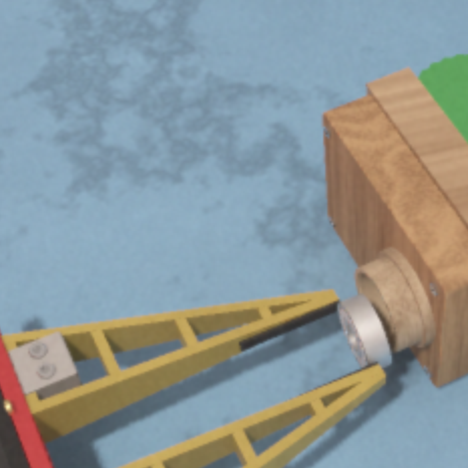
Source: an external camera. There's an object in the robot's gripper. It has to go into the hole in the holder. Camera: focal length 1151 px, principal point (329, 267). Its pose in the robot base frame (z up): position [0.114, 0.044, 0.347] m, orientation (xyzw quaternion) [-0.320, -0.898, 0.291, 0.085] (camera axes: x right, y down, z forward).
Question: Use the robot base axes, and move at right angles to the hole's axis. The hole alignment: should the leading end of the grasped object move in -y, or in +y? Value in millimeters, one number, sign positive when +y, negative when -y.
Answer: -5.5
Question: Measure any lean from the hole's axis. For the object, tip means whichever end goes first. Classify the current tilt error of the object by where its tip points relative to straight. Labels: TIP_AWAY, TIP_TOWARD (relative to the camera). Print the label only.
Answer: TIP_TOWARD
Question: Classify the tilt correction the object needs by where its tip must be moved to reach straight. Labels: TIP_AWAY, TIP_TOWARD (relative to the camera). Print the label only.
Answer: TIP_AWAY
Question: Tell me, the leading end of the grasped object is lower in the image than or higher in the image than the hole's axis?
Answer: lower
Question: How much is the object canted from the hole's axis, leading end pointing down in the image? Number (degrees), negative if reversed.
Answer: 2
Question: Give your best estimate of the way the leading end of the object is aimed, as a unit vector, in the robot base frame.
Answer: [-0.96, 0.26, 0.04]
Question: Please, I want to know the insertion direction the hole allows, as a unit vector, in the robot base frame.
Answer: [-0.98, 0.21, 0.00]
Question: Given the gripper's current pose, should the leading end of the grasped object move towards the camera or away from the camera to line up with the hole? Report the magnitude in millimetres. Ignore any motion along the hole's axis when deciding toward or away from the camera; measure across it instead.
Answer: Can't tell exactly from this view: somewhere between 7.0 mm towards and 4.0 mm away. I'd look again from closer, or from another side.
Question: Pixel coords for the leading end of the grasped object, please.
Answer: (375, 329)
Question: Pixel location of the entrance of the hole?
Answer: (376, 310)
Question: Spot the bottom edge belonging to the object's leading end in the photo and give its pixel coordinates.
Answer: (390, 365)
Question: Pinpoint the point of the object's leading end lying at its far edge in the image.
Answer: (368, 331)
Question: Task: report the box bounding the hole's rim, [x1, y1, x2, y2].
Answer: [358, 274, 394, 346]
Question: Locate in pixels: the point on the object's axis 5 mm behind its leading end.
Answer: (361, 335)
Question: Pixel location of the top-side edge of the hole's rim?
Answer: (360, 275)
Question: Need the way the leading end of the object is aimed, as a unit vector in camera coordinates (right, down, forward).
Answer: [0.92, -0.36, 0.17]
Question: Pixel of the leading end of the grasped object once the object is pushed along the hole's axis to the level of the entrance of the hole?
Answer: (384, 325)
